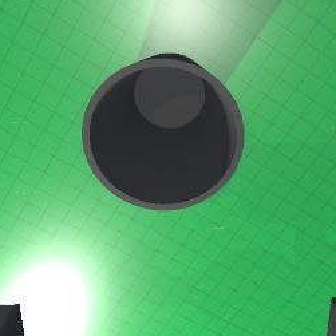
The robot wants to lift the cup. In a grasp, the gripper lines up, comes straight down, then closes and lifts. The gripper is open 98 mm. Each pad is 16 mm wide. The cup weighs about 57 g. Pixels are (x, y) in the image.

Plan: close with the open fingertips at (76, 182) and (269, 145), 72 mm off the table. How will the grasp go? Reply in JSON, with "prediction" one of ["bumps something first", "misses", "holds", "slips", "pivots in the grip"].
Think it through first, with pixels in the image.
Way in: clear.
The fingers overlap it by 11 mm from their tips.
Width at the pads: 70 mm
Once gripped, the pads press on it about 20° from head-on.
Weight: about 57 g
Center of mass: (167, 111), 18 mm horizontally from the middle of where it's gripped
The pads can hold that.
Answer: {"prediction": "holds"}
